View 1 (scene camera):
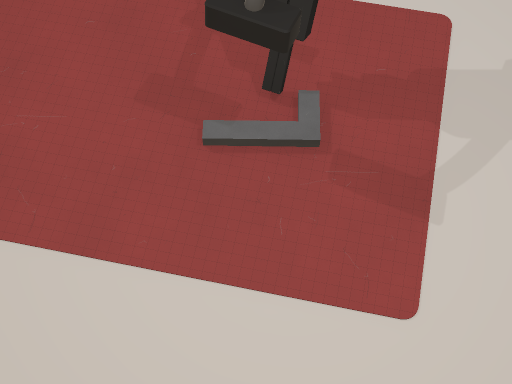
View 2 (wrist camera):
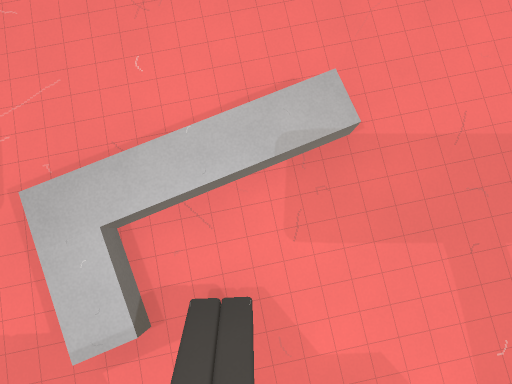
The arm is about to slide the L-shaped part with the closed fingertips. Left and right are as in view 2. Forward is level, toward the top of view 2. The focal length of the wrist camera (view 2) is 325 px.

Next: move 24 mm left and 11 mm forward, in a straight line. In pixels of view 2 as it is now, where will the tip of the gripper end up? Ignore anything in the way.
(137, 270)

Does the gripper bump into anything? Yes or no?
Yes
